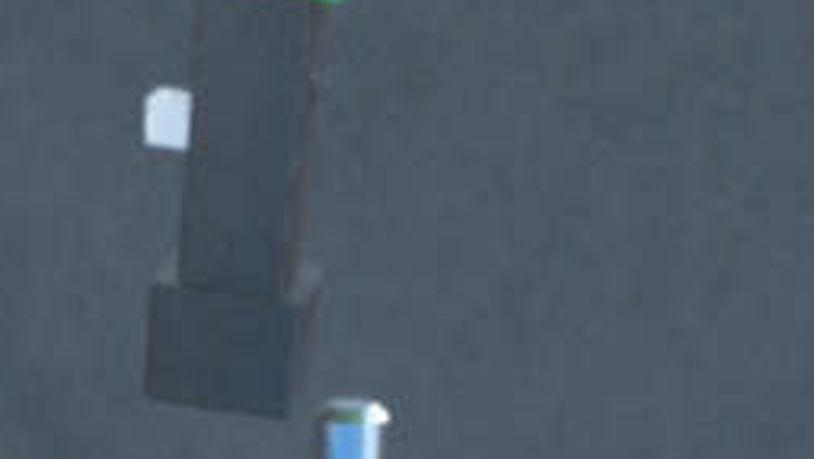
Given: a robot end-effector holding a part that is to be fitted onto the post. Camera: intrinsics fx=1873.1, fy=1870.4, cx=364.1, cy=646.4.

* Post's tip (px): [350, 404]
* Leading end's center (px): [228, 389]
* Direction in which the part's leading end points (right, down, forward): [-0.12, 0.87, 0.47]
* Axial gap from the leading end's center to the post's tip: 0.7 mm
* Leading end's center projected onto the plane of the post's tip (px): [228, 399]
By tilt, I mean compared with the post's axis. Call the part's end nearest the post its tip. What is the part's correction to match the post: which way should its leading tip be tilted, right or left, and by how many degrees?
Right, 4.7 degrees
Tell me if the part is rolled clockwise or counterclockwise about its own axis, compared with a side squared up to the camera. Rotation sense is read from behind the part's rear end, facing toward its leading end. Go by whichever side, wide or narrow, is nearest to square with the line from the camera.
Clockwise
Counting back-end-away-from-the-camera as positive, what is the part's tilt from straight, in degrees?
-3.1 degrees
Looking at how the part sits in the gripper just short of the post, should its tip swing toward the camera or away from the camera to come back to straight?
Its tip should swing 3.1° toward the camera.
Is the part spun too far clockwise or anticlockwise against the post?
clockwise
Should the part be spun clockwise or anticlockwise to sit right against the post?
anticlockwise
